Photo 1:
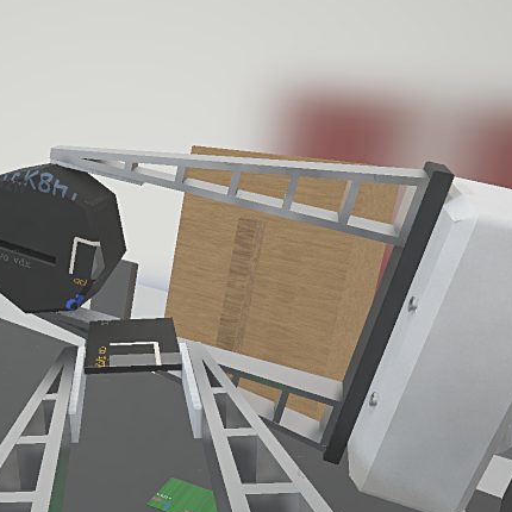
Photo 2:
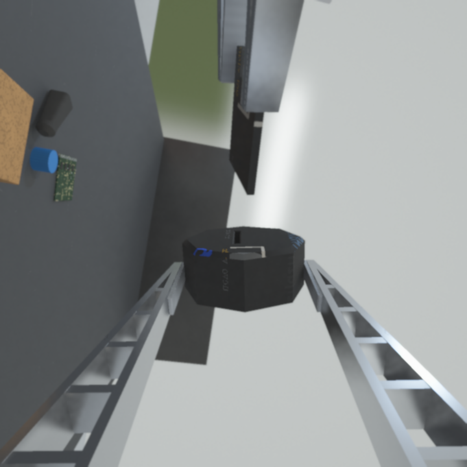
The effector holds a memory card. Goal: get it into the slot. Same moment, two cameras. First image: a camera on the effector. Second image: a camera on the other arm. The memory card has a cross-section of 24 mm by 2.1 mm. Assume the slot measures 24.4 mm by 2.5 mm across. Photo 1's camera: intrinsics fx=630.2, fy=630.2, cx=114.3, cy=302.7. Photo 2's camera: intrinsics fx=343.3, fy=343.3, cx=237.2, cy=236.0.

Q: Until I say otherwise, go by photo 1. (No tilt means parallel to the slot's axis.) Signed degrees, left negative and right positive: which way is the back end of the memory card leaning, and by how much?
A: +21.4°
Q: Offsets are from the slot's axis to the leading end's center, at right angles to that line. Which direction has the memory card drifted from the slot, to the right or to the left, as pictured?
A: It has drifted to the right.
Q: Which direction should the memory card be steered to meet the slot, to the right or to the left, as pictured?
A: It should be steered to the left.
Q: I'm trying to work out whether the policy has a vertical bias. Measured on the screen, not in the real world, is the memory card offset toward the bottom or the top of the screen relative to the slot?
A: Bottom
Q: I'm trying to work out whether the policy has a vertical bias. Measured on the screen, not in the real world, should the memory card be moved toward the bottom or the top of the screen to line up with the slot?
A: Top
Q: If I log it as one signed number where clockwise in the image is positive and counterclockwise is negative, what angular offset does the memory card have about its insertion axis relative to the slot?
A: -13.5°
